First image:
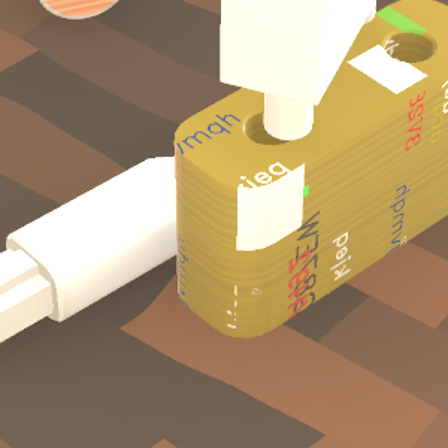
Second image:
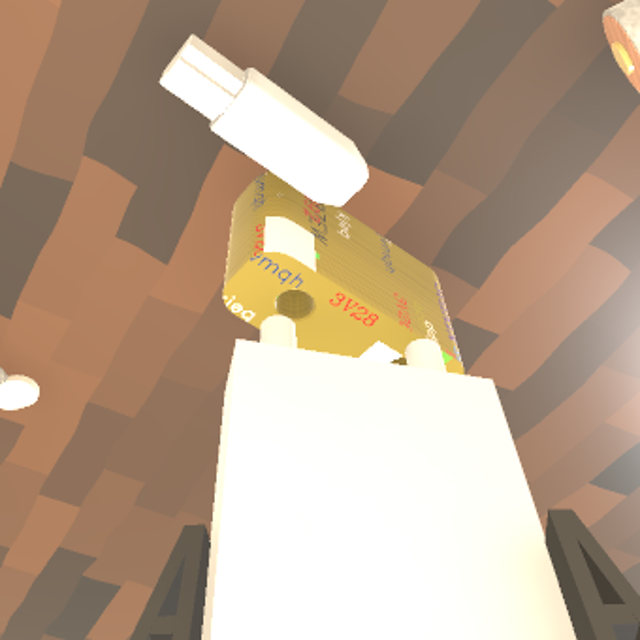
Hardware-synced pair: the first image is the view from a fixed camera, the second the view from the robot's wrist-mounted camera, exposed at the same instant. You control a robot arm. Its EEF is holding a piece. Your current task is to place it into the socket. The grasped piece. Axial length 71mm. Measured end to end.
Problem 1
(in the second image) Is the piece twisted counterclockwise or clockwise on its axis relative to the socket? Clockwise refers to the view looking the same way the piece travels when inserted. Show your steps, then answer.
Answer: Across its tip, its midline runs from (261, 323) to (438, 352)
Matched to the socket, that would run from (278, 294) to (417, 378)
So it's rolled about 27° counterclockwise
Final answer: counterclockwise
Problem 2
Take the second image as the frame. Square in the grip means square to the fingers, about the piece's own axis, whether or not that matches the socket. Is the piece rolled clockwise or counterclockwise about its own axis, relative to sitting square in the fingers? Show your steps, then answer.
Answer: Across its tip, its midline runs from (261, 323) to (438, 352)
Square in the fingers, that would run from (261, 345) to (443, 330)
So it's rolled about 18° clockwise
Final answer: clockwise
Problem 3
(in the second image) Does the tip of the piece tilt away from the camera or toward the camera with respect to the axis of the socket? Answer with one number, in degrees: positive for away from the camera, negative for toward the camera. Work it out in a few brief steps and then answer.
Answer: Tip at (350, 338)
50 mm back along its center line: (375, 558)
If it were straight, that would be at (375, 558)
The difference has a component of 0.0 px toward the camera
At about 3.58 px/mm, that's 0.0 / 3.58 = 0.0 mm
Its rear end leans asin(0.0 / 50) = 0° that way
Final answer: 0
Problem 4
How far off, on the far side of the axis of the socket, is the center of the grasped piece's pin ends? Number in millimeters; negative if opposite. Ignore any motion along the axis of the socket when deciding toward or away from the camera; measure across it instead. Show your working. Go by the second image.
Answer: The second image: tip at (350, 338), socket at (350, 340)
The first image: tip at (321, 69), socket at (341, 84)
Let g be the gap along the axis, d the offset away from the second image's camera, and s the offset to the right in the second image
s ≈ 0.0 mm
In the second image it looks -0.4 mm out along the axis: 0.7 g + 0.72 d = -0.4
In the first image it looks -3.6 mm across the axis (right is positive): 1.0 d - 0.04 s = -3.6
Solving: g = 3.1 mm, d = -3.6 mm
Final answer: -3.6
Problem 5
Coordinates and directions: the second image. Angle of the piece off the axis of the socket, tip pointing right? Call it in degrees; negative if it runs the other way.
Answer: 0
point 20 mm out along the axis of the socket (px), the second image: (358, 409)
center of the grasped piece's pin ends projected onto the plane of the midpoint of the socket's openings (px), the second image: (349, 328)
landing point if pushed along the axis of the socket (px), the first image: (320, 84)
